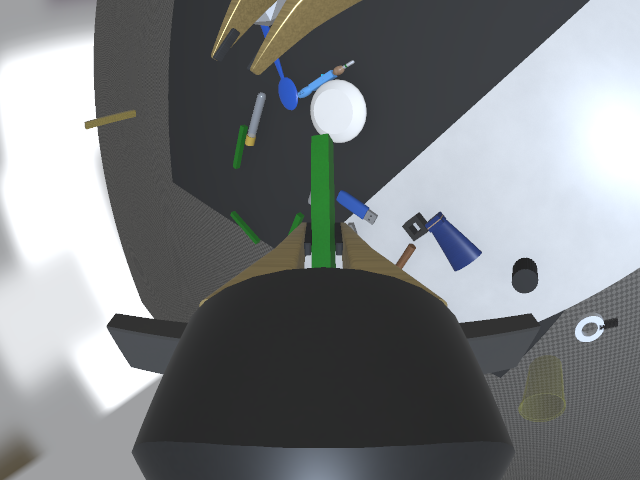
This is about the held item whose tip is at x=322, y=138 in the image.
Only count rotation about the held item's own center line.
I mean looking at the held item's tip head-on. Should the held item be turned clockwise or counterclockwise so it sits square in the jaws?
counterclockwise
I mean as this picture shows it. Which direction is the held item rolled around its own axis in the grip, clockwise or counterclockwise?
counterclockwise
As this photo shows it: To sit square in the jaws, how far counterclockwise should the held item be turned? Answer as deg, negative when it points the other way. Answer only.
-18
